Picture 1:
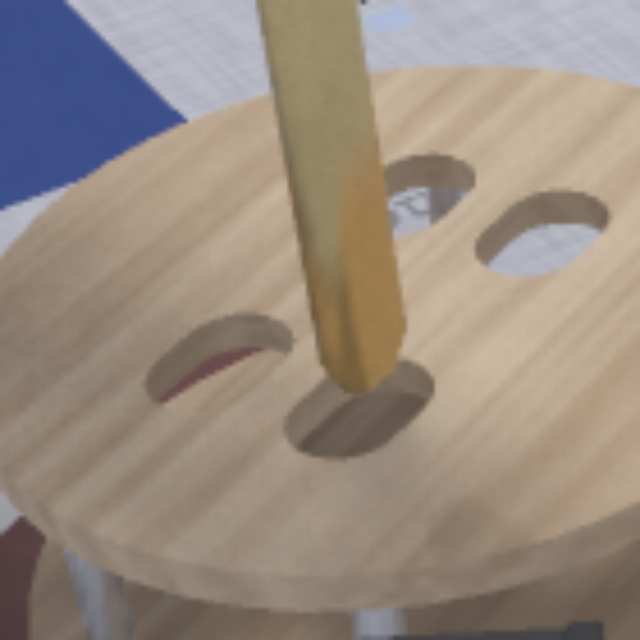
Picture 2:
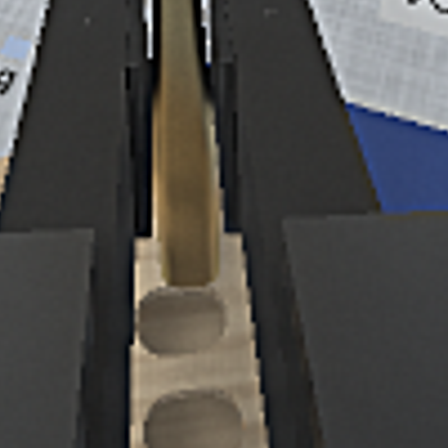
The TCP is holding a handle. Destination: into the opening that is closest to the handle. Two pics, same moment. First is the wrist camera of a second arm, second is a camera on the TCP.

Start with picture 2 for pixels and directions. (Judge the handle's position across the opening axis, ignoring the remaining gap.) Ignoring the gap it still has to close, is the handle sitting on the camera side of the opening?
No
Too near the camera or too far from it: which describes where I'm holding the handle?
Too far from it.
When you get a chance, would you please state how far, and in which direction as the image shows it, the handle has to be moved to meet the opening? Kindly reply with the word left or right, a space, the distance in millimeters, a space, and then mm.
left 2.2 mm
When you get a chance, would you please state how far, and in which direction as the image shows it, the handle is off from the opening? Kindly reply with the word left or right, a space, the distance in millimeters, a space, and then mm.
right 2.2 mm
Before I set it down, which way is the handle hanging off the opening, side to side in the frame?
Right
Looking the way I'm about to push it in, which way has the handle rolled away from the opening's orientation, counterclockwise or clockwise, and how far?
Clockwise, 5°.
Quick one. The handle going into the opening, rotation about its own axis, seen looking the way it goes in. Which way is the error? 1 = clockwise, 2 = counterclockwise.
1
